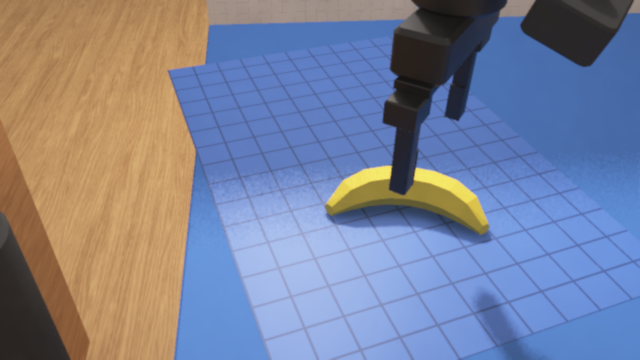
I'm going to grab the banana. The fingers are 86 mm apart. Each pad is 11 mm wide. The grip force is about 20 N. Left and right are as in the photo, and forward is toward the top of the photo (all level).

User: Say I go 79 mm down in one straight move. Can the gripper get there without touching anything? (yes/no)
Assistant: no
